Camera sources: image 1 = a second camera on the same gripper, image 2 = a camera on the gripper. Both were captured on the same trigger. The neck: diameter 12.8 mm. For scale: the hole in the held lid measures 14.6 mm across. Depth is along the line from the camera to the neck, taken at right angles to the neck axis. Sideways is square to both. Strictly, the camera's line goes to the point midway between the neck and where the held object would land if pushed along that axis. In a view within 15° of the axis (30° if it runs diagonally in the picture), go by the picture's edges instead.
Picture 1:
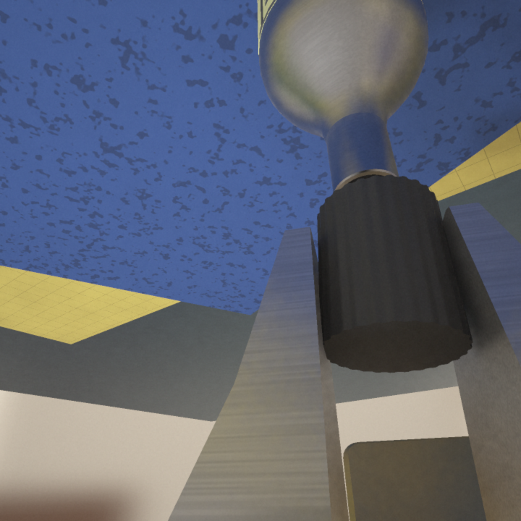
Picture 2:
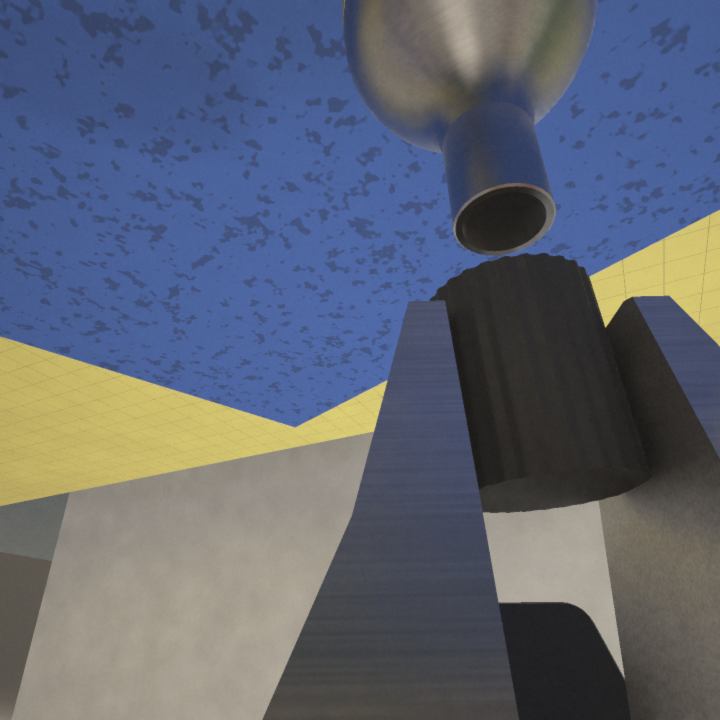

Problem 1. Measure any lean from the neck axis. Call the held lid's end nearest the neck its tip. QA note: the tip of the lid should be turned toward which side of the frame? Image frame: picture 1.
Left

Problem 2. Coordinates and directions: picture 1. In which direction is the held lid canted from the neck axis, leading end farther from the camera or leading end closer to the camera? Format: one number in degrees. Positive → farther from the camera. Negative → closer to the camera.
4.1

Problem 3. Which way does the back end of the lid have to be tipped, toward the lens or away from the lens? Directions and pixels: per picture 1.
Away from the lens

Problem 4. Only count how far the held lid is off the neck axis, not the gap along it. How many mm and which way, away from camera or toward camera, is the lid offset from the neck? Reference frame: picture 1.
5 mm toward the camera.

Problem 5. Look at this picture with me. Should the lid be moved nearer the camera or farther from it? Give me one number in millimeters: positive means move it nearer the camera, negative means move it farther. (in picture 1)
-5 mm

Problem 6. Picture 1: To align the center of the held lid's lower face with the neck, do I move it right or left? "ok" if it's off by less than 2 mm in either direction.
ok

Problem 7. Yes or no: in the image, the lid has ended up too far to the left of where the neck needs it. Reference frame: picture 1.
No

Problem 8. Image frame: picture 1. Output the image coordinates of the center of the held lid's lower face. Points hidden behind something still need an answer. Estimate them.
(375, 217)

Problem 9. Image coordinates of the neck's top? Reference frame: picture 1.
(366, 193)

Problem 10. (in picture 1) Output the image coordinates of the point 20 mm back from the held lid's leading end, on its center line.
(389, 323)

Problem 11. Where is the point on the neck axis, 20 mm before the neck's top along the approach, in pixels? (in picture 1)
(384, 285)

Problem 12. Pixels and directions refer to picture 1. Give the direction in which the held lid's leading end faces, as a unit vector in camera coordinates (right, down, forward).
[0.06, -0.84, 0.54]

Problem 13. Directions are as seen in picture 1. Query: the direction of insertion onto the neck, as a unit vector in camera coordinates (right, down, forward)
[-0.02, -0.87, 0.50]

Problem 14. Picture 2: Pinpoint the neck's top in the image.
(503, 223)

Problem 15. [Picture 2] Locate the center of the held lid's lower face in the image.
(505, 302)

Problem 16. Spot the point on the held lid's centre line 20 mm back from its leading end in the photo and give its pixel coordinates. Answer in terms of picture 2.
(541, 456)

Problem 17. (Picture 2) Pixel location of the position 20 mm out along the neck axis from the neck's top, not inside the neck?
(531, 359)

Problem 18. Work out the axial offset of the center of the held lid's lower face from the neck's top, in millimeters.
9 mm

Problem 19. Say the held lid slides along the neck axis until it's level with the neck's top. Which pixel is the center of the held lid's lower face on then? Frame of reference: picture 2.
(495, 247)

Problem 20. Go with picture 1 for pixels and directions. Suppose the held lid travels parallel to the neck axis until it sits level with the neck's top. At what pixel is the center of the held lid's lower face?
(367, 177)

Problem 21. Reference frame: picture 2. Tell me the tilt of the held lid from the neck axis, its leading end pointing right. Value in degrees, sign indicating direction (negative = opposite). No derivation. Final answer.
-1.9

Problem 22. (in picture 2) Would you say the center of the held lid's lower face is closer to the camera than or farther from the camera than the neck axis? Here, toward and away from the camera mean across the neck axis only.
farther

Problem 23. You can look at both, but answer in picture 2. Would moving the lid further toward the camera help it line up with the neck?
Yes
